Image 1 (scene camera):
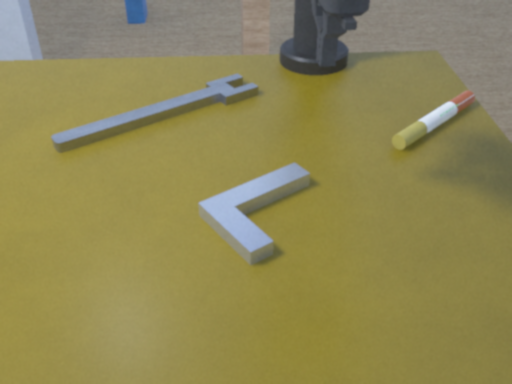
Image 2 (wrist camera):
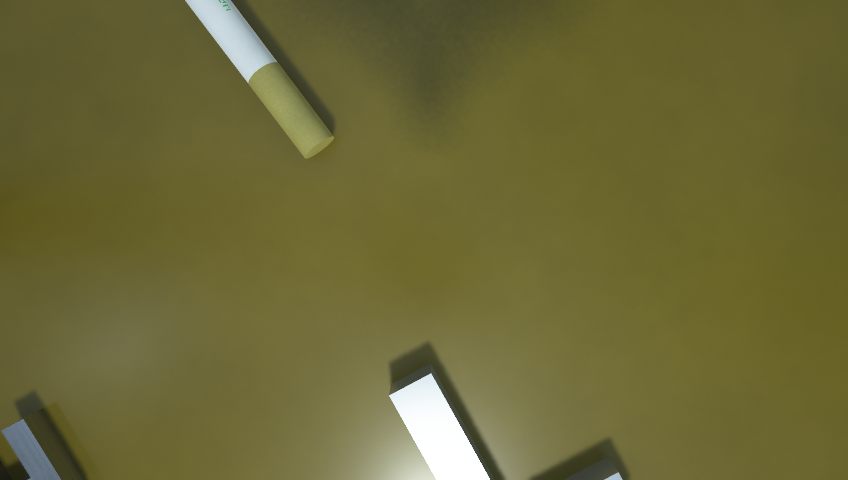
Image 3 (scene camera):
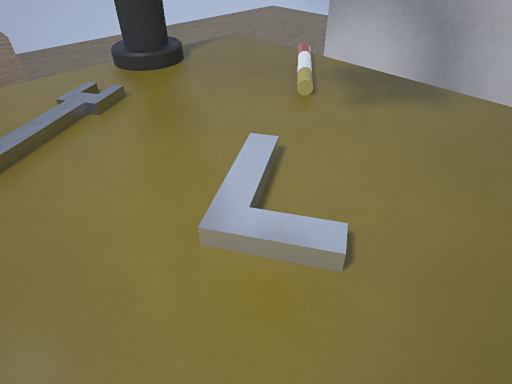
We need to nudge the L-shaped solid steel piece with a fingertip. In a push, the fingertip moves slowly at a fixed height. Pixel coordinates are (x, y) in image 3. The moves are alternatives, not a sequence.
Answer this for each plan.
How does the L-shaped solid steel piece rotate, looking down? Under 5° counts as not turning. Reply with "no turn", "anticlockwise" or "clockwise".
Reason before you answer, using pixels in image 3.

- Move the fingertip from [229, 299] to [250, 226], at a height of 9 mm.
Center of mass: [259, 198]
The line of the push goes through the center of mass.
That leaves almost no lever to turn it.
Answer: no turn

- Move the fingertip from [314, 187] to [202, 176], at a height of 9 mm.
Center of mass: [259, 198]
Looking along the push, its line passes 13 mm right of the center of mass.
Pushing on the right turns it counterclockwise.
Answer: anticlockwise
